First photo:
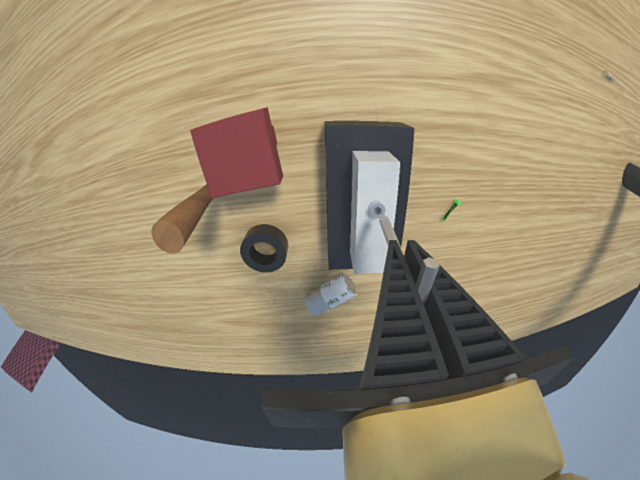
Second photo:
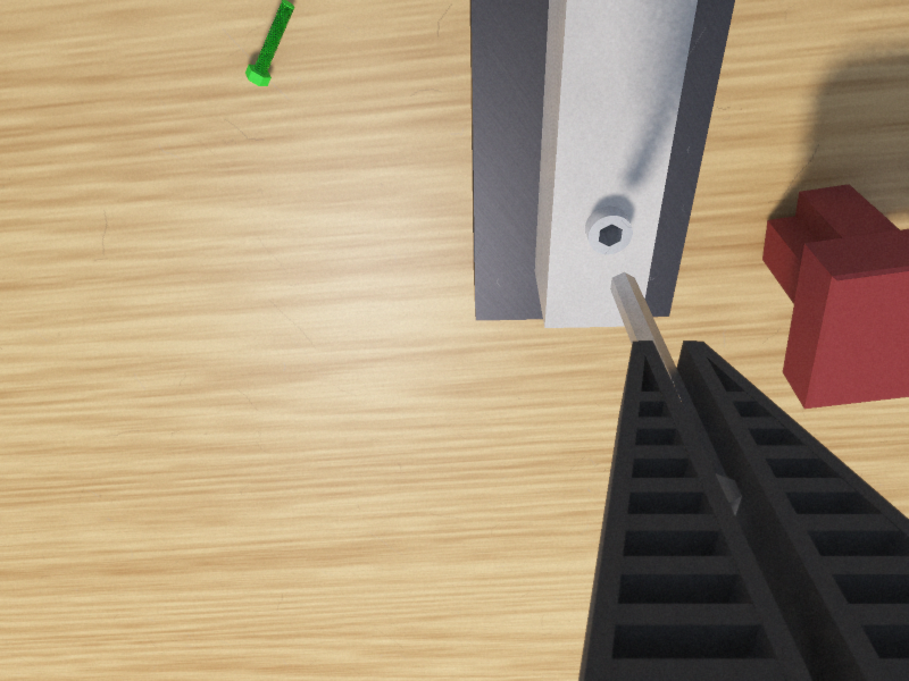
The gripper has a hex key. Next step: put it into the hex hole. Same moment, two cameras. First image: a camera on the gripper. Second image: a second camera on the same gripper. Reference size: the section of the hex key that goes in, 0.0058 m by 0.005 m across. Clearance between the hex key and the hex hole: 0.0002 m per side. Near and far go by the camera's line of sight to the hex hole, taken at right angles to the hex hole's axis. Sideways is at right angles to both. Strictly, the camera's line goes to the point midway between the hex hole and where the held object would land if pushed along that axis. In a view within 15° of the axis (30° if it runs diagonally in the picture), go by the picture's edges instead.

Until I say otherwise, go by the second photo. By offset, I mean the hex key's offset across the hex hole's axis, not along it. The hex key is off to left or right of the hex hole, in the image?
Left

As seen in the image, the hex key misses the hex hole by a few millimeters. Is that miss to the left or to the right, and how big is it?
To the left, 1 mm

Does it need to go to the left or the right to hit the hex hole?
right

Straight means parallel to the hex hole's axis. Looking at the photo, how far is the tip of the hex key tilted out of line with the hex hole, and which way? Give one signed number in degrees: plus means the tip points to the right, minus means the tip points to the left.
-2°

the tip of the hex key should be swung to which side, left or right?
right

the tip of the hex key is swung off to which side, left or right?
left

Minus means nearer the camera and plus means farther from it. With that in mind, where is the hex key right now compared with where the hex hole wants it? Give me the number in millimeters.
+3 mm

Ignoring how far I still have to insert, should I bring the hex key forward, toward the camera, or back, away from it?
I should bring it forward.

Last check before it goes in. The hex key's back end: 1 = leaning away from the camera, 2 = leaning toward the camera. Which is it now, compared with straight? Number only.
2

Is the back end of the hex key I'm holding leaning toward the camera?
Yes.
